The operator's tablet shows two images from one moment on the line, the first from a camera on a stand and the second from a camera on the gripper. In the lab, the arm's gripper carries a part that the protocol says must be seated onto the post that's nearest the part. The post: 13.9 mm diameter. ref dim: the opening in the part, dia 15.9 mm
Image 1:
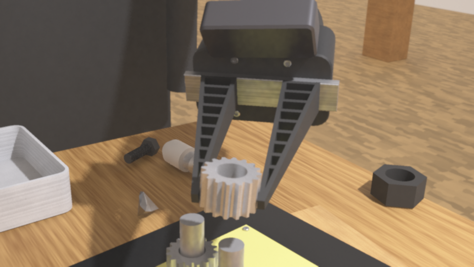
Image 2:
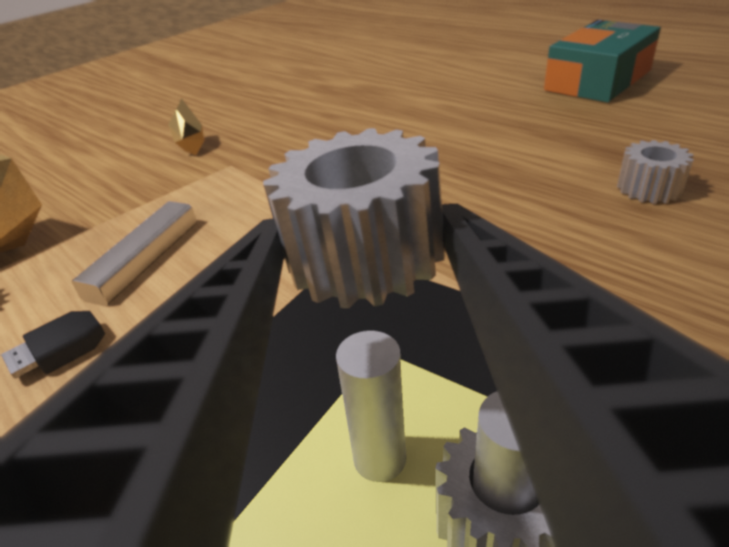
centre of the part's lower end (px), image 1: (228, 203)
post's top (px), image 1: (231, 244)
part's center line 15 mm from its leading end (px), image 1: (230, 177)
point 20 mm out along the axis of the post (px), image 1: (232, 211)
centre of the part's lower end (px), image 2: (366, 255)
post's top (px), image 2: (368, 353)
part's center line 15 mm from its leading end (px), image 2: (353, 186)
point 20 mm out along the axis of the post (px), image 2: (360, 282)
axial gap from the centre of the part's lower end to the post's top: 25.0 mm
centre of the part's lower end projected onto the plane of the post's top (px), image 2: (375, 347)
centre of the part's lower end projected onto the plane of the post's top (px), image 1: (227, 245)
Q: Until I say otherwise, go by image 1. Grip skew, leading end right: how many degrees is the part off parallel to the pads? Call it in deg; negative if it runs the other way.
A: -4
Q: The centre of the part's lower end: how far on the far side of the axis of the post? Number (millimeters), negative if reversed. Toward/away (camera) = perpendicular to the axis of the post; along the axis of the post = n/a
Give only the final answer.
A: -1.3
